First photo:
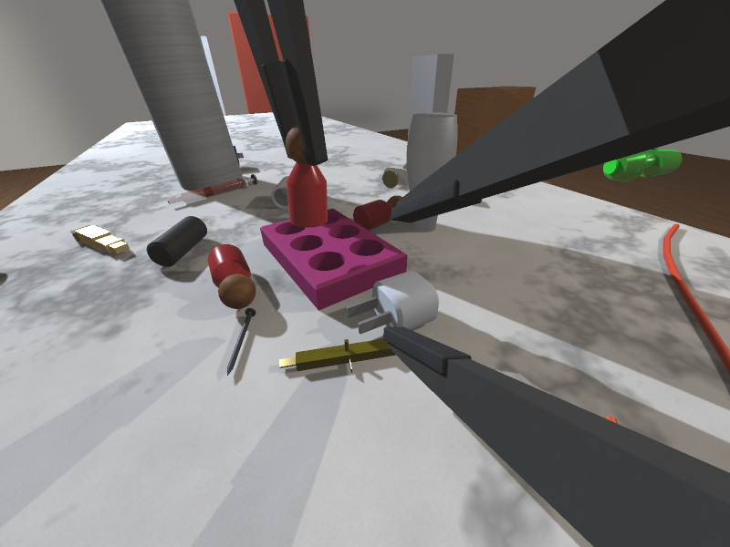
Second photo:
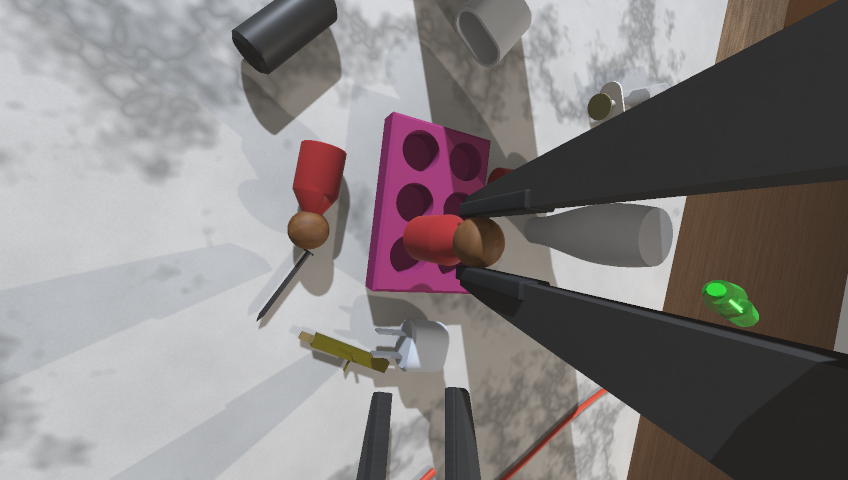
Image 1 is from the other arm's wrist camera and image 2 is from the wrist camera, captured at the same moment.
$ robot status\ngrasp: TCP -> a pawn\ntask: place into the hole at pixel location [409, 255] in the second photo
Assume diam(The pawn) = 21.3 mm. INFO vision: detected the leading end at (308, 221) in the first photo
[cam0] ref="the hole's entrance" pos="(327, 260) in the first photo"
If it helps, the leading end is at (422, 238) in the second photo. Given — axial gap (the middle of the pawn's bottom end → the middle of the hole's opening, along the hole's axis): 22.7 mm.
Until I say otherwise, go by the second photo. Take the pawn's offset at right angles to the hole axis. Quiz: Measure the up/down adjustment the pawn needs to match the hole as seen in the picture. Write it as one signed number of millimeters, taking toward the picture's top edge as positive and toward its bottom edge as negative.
-9.9 mm
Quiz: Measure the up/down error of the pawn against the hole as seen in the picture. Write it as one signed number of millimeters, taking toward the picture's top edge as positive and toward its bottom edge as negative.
+9.9 mm
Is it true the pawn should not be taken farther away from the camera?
No
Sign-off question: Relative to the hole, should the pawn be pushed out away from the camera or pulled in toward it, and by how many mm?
Out away from the camera, 5.0 mm
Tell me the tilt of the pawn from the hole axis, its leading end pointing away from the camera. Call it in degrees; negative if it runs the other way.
-5.3
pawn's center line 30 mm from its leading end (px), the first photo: (306, 166)
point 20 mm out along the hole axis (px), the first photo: (323, 230)
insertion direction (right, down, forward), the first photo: [0.02, 0.83, 0.55]
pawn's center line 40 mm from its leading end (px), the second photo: (477, 242)
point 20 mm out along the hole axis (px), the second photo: (424, 259)
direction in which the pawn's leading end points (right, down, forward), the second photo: [-0.54, -0.04, 0.84]
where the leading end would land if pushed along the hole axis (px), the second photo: (404, 235)
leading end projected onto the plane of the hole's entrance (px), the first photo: (313, 255)
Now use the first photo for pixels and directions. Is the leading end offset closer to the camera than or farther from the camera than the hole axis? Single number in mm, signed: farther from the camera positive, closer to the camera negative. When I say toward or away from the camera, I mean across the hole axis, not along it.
8.0
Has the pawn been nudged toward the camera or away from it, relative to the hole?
Away from it
